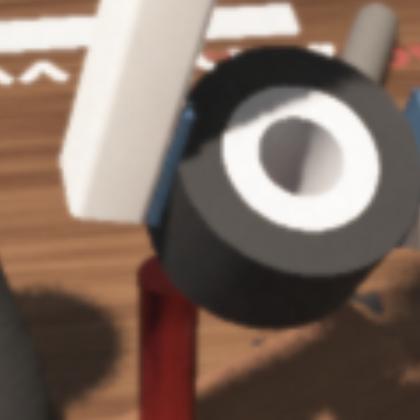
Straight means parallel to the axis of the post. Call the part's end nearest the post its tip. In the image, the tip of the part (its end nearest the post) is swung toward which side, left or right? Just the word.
left
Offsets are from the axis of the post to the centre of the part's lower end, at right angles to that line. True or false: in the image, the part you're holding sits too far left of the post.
False
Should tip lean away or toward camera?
toward
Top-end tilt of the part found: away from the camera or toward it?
The top end is tilted 23.7° toward the camera.
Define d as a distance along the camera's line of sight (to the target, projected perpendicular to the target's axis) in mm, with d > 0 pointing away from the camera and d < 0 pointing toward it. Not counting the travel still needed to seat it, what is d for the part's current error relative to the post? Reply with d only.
2
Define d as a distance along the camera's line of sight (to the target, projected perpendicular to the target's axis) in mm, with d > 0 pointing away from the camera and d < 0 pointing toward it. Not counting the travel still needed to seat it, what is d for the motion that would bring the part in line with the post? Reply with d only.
-2
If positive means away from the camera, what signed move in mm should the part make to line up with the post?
-2 mm
